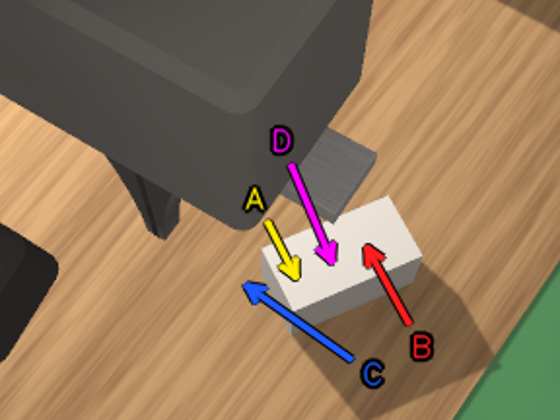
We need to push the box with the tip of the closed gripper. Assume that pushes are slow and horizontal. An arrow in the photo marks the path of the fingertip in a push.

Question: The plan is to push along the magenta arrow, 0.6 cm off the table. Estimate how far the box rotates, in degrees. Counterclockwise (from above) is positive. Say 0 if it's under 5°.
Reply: 0
